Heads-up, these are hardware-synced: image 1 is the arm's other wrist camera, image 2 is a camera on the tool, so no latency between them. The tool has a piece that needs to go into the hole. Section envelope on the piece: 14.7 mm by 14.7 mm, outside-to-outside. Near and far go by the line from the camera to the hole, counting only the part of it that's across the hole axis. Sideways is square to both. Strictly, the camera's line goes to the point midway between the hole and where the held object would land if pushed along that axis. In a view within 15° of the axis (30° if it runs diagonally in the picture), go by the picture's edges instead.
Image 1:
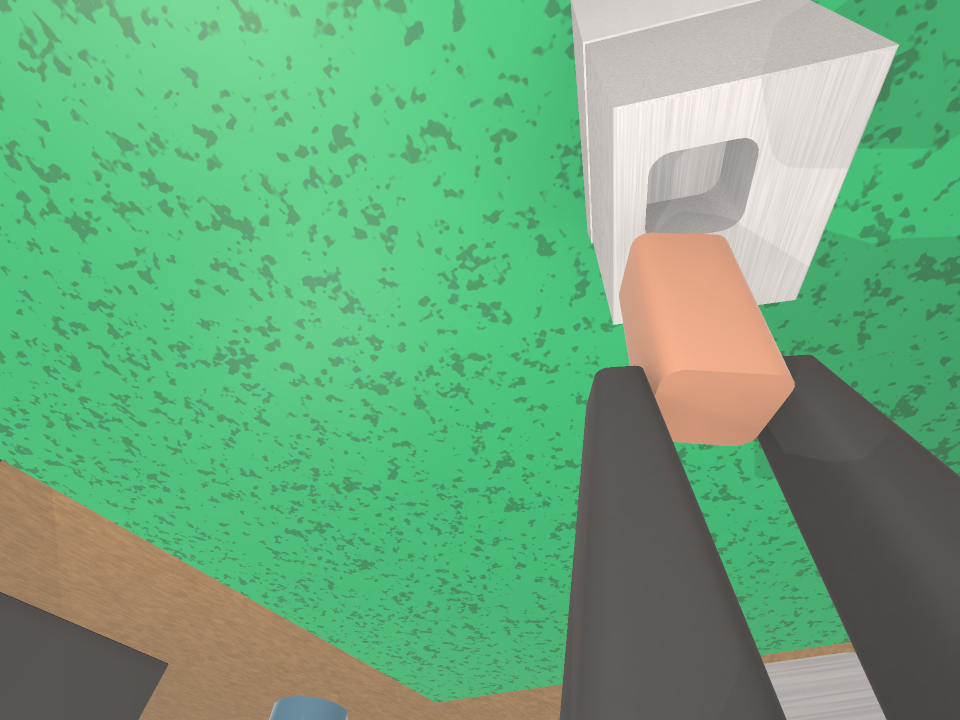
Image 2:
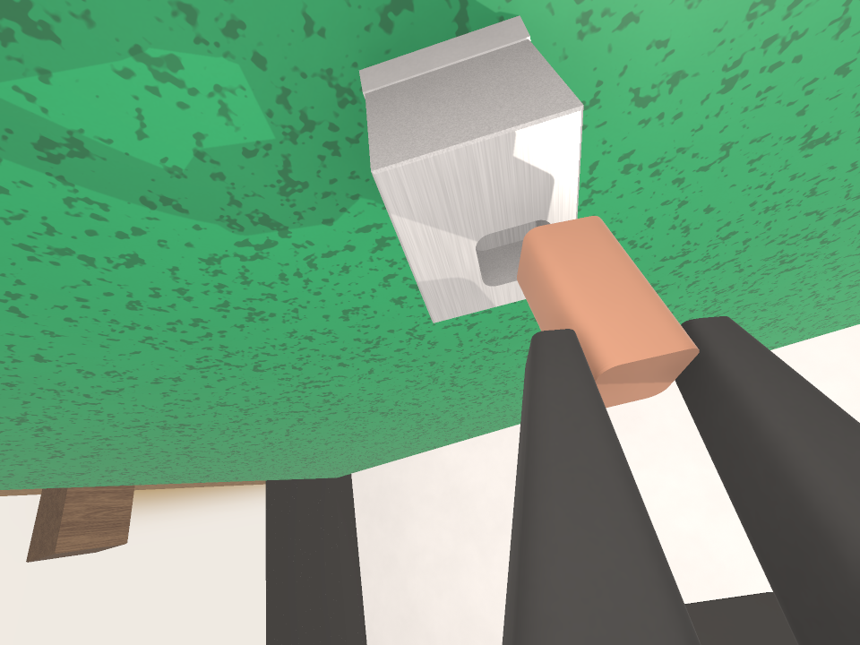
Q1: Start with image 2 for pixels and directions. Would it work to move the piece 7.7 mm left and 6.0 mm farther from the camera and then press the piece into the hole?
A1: Not yet. Tilt the piece's tail end 4 deg left and 3 deg closer to the camera, pivoting on its tip. Turn it 11 deg counterclockwise, as seen from its tail end. Then make that move, and slide it straight in.

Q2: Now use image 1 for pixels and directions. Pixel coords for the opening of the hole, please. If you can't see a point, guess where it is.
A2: (697,194)

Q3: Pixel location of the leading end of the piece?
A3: (669,272)

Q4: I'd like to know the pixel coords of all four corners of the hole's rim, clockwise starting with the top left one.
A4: (649,156), (763,133), (740,227), (644,243)

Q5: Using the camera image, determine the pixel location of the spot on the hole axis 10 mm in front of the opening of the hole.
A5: (717,228)

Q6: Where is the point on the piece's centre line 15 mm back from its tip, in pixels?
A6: (688,335)

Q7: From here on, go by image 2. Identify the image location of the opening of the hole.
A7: (515,255)

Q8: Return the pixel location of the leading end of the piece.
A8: (557,252)

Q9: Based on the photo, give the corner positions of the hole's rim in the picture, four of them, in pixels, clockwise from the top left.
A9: (473,238), (552,216), (552,271), (484,289)

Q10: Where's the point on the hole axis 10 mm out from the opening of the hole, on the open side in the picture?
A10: (528,288)

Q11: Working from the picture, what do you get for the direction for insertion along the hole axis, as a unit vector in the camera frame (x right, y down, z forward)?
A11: [-0.13, -0.78, 0.62]

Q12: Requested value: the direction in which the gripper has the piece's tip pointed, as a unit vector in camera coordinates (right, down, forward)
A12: [-0.22, -0.78, 0.59]

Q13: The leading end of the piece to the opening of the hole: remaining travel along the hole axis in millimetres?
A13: 9.5 mm

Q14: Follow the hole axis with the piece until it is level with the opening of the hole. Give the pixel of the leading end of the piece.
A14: (541,221)

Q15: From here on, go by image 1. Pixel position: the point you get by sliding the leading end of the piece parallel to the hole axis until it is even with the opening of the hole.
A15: (656,239)
